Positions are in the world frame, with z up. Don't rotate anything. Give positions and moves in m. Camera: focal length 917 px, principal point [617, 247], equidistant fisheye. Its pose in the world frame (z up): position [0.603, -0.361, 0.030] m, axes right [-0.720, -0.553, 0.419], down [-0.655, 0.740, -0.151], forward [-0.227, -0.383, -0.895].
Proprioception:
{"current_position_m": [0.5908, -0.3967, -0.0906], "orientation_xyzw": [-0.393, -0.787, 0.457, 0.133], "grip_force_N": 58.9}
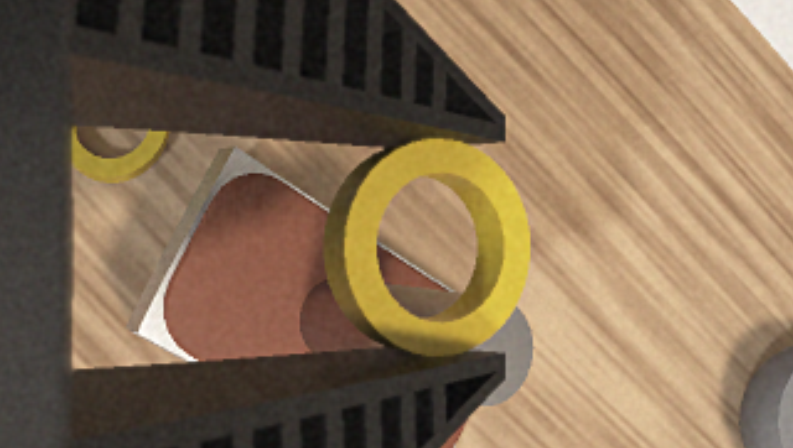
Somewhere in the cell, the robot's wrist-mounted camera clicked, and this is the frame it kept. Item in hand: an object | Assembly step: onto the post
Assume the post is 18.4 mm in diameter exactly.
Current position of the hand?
[0.5908, -0.3967, -0.0906]
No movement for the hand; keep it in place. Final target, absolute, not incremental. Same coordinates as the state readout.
[0.5908, -0.3967, -0.0906]
